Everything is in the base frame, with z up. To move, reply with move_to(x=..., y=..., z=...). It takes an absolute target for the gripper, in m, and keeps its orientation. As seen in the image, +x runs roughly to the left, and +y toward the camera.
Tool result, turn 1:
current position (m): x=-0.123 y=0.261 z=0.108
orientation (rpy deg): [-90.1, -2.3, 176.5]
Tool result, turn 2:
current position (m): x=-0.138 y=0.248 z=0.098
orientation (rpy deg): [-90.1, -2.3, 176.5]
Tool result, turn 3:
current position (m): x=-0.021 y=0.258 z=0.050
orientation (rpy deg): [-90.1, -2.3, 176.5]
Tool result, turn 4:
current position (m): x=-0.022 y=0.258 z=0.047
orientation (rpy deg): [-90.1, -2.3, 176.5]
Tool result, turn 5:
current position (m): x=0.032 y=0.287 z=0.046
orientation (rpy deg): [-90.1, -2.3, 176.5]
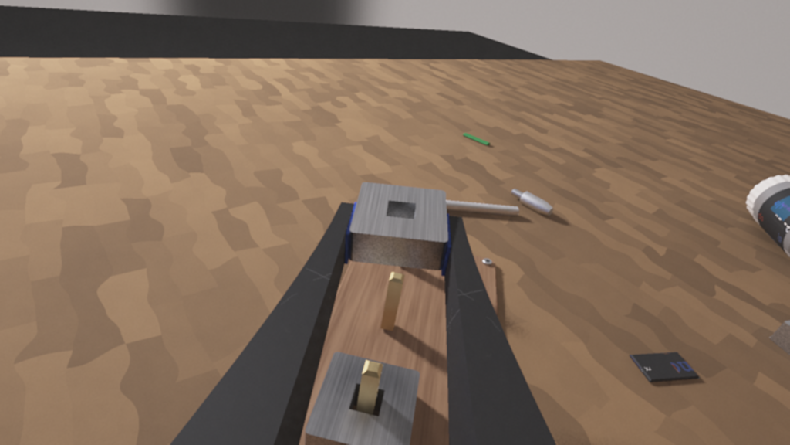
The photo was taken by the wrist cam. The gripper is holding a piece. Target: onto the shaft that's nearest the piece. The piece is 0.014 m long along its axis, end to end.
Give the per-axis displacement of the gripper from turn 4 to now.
x=0.054 y=0.029 z=-0.001
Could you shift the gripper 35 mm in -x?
move_to(x=-0.003, y=0.287, z=0.046)
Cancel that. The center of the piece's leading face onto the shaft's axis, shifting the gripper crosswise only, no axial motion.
move_to(x=0.029, y=0.285, z=0.046)
